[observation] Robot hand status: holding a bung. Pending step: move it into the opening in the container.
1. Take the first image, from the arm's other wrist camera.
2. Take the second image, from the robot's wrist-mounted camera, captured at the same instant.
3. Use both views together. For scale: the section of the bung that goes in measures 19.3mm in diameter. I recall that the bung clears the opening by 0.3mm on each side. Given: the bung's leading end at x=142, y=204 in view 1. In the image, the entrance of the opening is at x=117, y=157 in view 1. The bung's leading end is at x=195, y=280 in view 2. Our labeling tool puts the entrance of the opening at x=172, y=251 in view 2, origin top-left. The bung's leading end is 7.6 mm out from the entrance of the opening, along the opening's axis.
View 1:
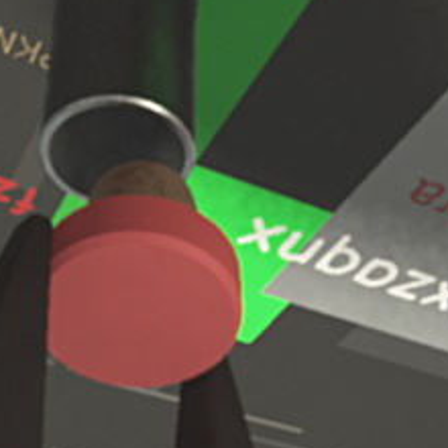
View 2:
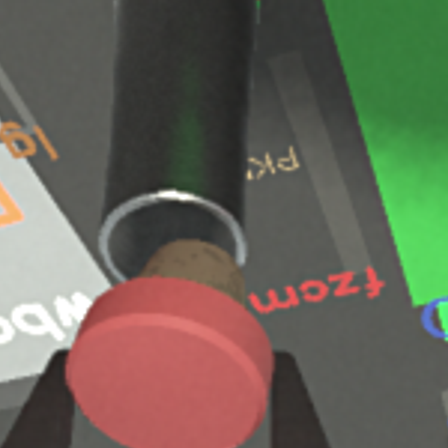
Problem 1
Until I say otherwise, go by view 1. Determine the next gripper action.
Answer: Tilt the bung's tail end 11 deg away from the camera, pivoting on its leading end. Move the bung 4.0 mm left and 1.2 mm toward the camera. Then guide it straight in.
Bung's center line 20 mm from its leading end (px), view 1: x=137, y=299
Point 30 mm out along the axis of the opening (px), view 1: x=107, y=328
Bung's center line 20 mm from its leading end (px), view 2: x=169, y=376
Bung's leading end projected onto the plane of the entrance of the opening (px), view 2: x=197, y=243
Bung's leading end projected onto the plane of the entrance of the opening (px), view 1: x=144, y=164
